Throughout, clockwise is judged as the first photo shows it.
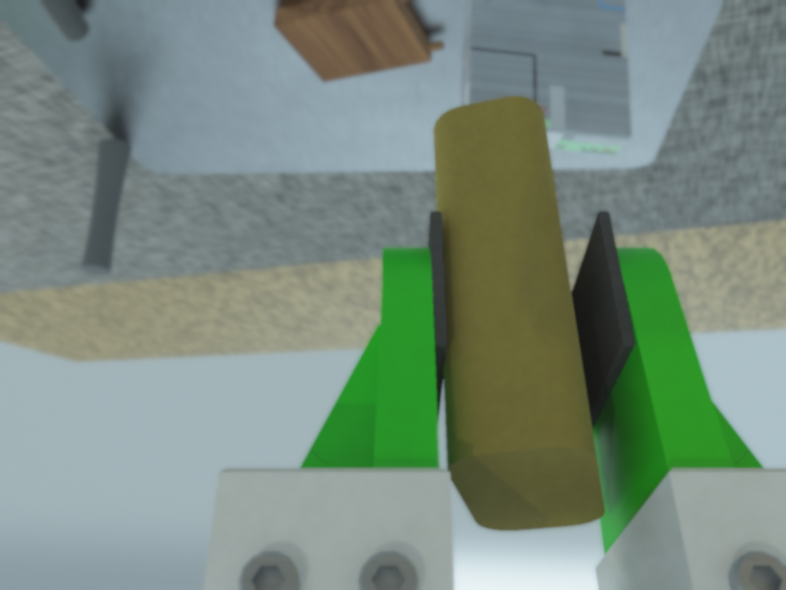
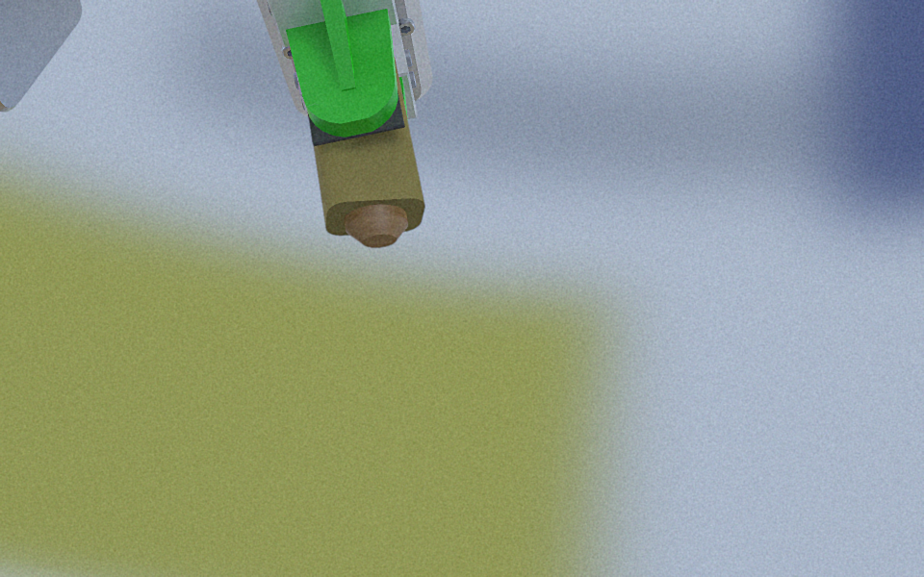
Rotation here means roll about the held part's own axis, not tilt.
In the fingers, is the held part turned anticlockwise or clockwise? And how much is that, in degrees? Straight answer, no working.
anticlockwise, 15°

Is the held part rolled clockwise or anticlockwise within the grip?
anticlockwise
